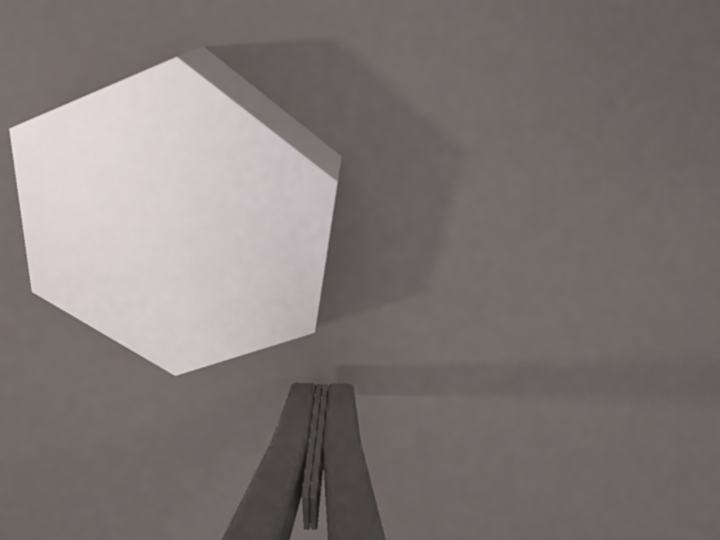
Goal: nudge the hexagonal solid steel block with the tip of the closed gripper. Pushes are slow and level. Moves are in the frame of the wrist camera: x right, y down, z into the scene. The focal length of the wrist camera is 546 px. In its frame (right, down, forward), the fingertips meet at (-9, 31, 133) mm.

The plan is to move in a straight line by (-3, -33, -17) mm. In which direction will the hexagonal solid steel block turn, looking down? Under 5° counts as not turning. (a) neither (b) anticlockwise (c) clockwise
b

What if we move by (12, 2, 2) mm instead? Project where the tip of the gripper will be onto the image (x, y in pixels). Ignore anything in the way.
(371, 404)
